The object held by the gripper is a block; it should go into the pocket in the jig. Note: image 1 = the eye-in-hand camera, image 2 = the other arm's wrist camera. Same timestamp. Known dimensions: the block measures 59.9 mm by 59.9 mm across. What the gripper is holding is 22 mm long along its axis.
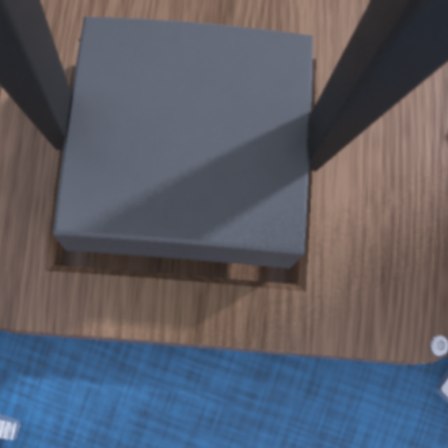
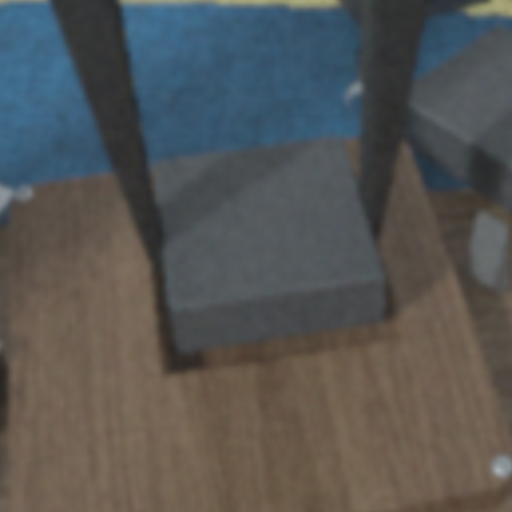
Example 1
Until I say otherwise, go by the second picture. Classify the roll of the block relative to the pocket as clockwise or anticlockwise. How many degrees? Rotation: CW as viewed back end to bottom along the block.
0°
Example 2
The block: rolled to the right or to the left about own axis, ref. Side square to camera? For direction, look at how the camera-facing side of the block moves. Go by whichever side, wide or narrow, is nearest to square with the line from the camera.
Right
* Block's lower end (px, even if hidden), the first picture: (186, 153)
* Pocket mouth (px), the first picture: (186, 155)
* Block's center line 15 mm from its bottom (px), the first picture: (188, 134)
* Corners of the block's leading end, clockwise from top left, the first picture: (95, 55), (295, 72), (285, 265), (70, 248)
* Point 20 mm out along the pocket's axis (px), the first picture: (188, 128)
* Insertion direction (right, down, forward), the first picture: [-0.05, 0.02, 1.00]
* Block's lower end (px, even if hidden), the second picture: (265, 263)
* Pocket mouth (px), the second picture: (266, 266)
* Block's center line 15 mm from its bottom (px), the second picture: (263, 230)
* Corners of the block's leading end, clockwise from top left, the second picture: (163, 210), (340, 184), (379, 321), (181, 352)
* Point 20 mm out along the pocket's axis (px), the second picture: (263, 222)
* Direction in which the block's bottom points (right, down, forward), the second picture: [0.02, 0.67, 0.74]
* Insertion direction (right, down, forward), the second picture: [0.02, 0.67, 0.74]
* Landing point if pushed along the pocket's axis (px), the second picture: (266, 266)
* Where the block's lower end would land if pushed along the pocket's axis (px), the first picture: (186, 155)
